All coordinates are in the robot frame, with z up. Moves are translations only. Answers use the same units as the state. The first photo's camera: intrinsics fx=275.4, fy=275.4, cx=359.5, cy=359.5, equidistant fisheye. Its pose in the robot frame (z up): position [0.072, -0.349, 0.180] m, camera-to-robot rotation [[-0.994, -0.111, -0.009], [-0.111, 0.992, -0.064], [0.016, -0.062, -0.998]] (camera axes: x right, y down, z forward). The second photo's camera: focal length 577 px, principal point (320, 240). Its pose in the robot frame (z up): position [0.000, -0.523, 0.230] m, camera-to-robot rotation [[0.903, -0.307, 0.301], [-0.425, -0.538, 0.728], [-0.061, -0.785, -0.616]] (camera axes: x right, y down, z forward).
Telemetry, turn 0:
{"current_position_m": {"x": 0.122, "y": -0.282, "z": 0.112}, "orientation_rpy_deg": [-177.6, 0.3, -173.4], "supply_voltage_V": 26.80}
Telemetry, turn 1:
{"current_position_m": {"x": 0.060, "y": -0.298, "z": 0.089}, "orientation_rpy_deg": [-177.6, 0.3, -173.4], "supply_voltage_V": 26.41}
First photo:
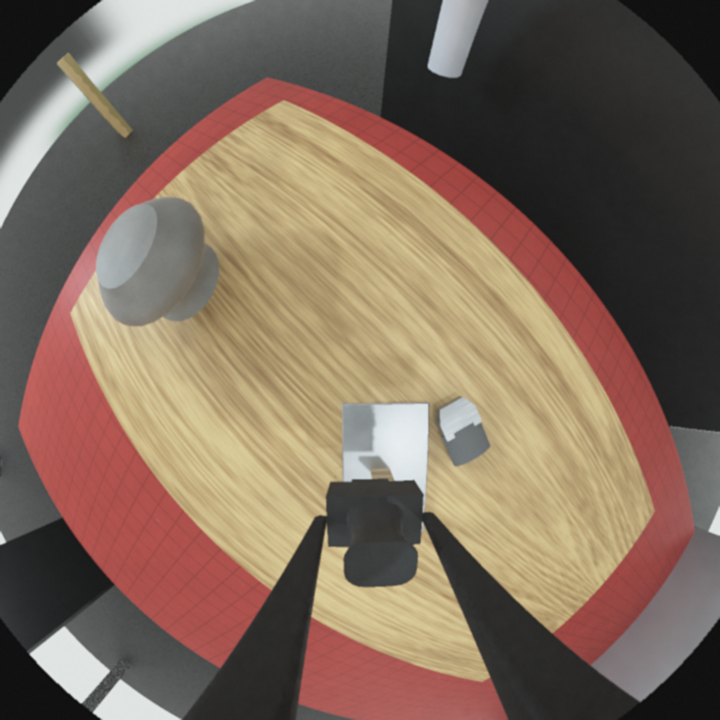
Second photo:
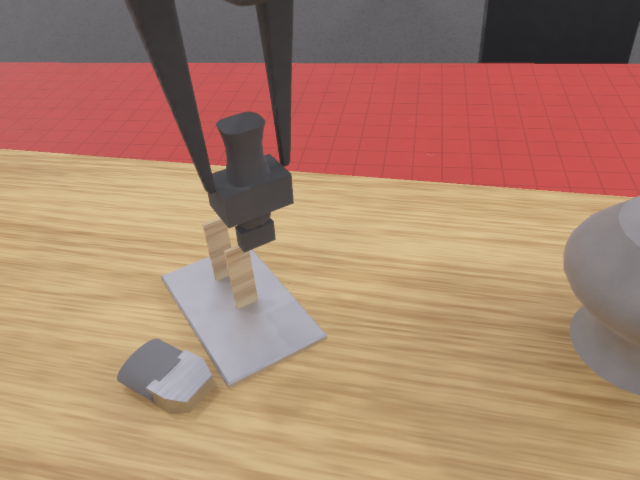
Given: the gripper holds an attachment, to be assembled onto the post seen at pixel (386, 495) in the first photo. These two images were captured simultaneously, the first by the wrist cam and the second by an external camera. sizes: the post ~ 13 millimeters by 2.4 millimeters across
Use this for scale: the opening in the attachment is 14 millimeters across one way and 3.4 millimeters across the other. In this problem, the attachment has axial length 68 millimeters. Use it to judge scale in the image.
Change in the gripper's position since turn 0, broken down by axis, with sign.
{"x": -0.062, "y": -0.016, "z": -0.023}

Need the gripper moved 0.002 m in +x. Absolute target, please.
{"x": 0.062, "y": -0.298, "z": 0.089}
